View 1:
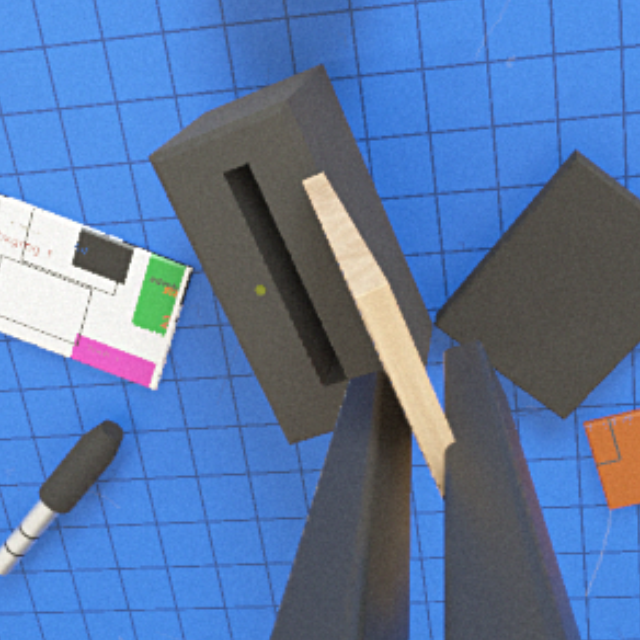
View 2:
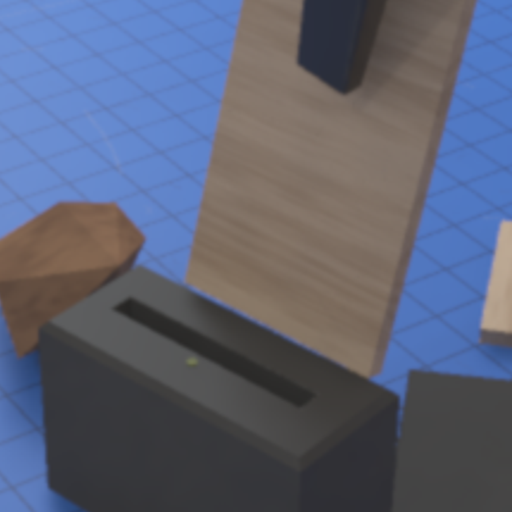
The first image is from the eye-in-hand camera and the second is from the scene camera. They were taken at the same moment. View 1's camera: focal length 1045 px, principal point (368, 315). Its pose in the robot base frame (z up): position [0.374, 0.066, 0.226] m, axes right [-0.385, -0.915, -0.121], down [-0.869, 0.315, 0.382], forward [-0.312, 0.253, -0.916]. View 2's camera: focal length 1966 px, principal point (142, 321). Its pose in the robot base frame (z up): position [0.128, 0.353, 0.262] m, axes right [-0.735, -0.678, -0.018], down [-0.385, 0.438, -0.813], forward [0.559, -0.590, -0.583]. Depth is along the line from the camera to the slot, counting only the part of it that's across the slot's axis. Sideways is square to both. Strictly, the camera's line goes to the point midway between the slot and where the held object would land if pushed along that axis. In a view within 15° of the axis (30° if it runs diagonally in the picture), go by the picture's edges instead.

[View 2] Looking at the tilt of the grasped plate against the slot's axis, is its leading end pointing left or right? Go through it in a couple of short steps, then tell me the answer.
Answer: Leading end at (279, 327)
30 mm back along its center line: (313, 181)
If it were straight, that would be at (283, 193)
The difference has a component of 30.6 px right
At about 5.5 px/mm, that's 30.6 / 5.5 = 5.6 mm
Its tail end leans asin(5.6 / 30) = 11° that way, so its leading end points left
Answer: left
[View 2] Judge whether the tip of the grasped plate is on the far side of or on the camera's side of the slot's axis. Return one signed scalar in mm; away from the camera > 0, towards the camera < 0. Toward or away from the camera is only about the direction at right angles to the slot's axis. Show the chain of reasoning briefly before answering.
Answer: View 2: leading end at (279, 327), slot at (211, 349)
View 1: leading end at (360, 286), slot at (287, 280)
Let g be the gap along the axis, d the offset away from view 2's camera, and s the offset to the right in view 2
s ≈ 12.7 mm
In view 2 it looks 4.3 mm out along the axis: 0.8 g + 0.59 d - 0.01 s = 4.3
In view 1 it looks -5.6 mm out along the axis: 0.4 g - 0.92 d - 0.01 s = -5.6
Solving: g = 0.9 mm, d = 6.3 mm
Answer: 6.3
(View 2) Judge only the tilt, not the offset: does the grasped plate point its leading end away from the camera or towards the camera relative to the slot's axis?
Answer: towards
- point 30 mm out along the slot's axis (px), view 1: (252, 344)
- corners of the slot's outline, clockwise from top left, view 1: (222, 173), (248, 163), (347, 379), (323, 387)
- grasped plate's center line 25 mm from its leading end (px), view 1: (379, 326)
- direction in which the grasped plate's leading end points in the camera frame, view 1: [-0.14, -0.29, 0.95]
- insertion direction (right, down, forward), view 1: [0.12, -0.38, 0.92]
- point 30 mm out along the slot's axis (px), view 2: (212, 215)
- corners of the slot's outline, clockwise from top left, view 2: (112, 308), (130, 297), (318, 393), (299, 407)
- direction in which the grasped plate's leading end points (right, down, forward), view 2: [-0.18, 0.90, 0.41]
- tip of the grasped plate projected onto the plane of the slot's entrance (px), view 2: (279, 331)
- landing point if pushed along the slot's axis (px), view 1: (360, 284)
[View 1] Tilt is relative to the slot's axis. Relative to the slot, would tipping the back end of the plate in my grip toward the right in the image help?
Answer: No
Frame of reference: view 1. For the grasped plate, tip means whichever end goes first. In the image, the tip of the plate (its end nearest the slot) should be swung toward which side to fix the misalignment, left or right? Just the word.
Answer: right
